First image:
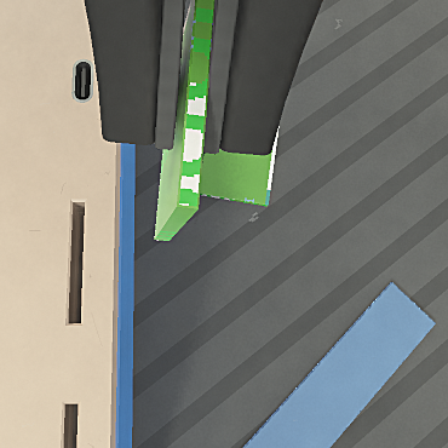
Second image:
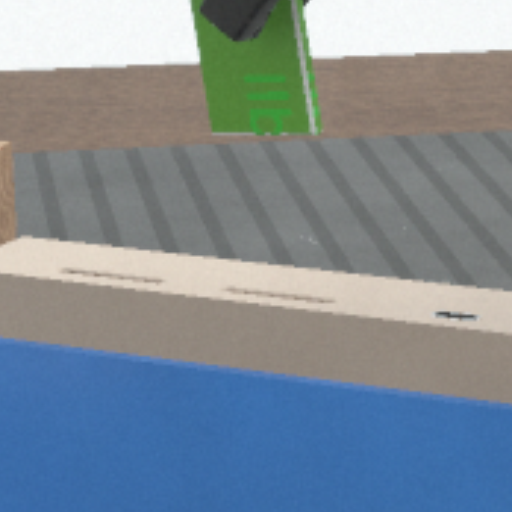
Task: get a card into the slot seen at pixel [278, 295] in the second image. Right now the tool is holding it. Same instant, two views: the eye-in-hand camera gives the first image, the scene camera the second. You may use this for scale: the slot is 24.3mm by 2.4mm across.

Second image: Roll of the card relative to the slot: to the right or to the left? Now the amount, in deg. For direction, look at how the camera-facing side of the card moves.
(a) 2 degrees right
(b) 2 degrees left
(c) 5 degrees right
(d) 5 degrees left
d
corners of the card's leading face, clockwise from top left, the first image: [169, 82], [183, 83], [168, 241], [154, 239]
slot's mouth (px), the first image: [76, 260]
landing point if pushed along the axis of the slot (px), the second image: [272, 321]
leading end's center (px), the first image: [169, 159]
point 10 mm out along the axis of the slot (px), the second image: [277, 246]
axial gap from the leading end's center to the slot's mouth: 36.8 mm
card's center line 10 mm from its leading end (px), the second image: [258, 82]
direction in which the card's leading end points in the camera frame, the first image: [-0.14, 0.18, 0.97]
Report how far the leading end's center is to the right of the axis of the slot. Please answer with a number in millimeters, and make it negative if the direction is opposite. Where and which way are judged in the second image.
-1.3
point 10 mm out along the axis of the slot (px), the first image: [69, 251]
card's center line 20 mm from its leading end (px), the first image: [184, 121]
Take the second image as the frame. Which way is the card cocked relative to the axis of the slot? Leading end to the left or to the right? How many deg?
7 degrees right
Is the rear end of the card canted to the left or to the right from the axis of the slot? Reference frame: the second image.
left
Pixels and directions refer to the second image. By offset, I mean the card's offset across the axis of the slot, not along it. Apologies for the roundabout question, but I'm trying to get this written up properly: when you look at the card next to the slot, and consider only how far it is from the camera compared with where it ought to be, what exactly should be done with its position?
Move it farther from the camera
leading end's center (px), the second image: [267, 133]
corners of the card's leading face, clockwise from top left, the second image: [212, 135], [218, 132], [322, 132], [316, 135]
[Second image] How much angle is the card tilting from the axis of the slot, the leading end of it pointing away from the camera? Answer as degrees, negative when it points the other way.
1
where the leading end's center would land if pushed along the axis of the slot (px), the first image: [167, 218]
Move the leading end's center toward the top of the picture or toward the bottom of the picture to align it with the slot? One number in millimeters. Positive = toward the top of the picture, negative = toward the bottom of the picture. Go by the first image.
-8.9
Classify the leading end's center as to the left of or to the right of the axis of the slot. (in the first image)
right
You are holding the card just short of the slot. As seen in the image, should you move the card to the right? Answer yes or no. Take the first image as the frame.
No
